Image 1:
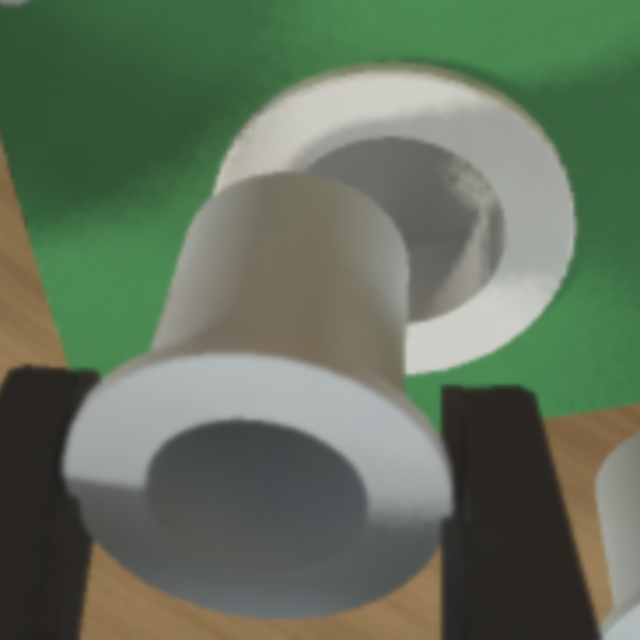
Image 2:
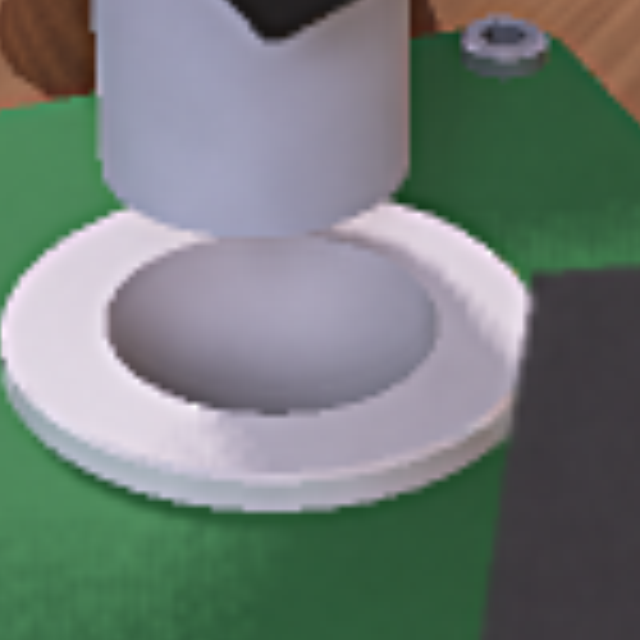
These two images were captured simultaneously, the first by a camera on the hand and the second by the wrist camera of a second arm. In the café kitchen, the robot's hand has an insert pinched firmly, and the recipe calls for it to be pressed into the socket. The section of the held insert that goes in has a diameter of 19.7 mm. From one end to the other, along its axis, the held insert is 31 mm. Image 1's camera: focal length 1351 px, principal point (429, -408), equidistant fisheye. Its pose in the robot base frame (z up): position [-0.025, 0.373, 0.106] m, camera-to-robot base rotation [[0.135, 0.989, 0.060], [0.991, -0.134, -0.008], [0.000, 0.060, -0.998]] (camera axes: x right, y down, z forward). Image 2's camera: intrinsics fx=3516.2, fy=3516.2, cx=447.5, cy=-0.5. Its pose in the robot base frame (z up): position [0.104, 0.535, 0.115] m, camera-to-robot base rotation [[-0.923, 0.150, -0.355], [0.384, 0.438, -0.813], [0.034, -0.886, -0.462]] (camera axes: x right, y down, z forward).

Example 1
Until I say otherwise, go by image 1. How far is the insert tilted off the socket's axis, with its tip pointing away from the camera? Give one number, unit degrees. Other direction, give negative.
-1.8

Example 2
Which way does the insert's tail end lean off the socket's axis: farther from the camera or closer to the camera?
farther

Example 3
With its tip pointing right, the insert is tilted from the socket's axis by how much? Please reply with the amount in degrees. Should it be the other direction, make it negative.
0.0
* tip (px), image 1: (295, 265)
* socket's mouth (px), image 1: (392, 234)
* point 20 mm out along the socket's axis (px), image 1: (386, 357)
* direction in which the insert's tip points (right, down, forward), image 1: [0.00, -0.09, 1.00]
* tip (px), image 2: (256, 156)
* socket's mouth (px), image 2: (272, 320)
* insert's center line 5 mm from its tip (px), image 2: (254, 88)
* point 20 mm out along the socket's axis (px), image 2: (275, 38)
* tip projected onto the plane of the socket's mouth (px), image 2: (255, 250)
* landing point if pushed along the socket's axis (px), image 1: (302, 226)
